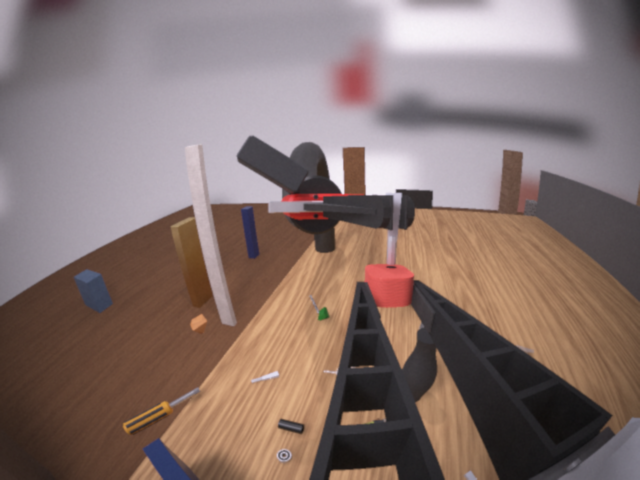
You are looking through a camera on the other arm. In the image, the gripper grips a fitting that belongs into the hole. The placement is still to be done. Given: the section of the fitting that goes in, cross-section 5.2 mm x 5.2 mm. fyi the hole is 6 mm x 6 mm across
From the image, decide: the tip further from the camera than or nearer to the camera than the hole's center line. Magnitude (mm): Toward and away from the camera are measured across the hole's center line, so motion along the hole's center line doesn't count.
Unclear from this view: somewhere between 4 mm nearer and 7 mm further. I'd look again from closer, or from another side.
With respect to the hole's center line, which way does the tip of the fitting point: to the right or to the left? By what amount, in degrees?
0 degrees
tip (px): (391, 263)
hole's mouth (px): (391, 267)
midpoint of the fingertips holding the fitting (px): (399, 212)
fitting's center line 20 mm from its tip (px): (392, 230)
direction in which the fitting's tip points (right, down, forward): [0.00, 0.99, 0.15]
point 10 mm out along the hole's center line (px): (392, 250)
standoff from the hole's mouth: 2 mm
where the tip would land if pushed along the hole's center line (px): (391, 267)
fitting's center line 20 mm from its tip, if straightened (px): (392, 230)
